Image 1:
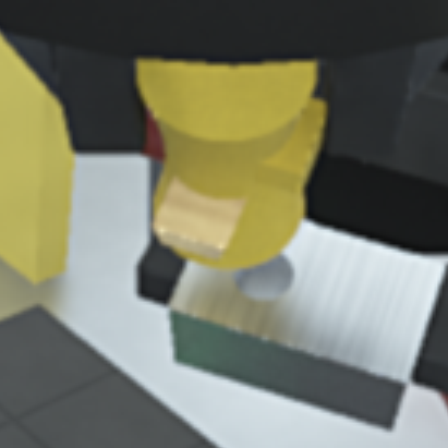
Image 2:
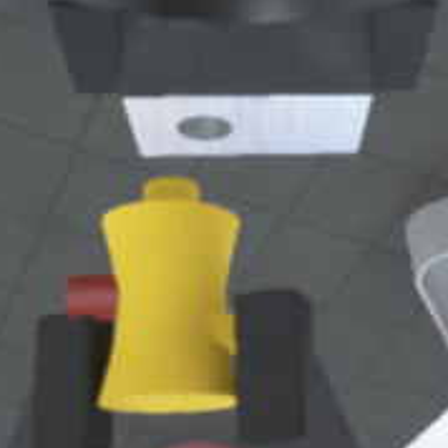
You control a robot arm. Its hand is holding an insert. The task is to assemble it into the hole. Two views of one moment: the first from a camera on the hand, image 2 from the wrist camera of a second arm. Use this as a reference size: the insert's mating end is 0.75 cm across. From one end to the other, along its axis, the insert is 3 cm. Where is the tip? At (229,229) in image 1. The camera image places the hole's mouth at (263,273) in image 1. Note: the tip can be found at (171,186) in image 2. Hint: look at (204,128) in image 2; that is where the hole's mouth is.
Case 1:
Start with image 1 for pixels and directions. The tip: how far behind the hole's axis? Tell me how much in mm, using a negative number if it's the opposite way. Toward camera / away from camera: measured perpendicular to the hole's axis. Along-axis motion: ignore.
1.3

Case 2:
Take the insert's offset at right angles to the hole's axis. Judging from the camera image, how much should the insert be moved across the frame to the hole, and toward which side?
4.5 mm toward the right

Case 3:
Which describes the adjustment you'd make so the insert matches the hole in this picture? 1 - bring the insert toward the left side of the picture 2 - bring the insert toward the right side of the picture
2
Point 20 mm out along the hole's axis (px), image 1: (266,184)
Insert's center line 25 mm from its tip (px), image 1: (227,99)
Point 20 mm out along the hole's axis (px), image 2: (206,265)
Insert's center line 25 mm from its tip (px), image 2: (171,366)
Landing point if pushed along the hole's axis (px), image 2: (171,129)
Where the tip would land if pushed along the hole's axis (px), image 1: (230,264)
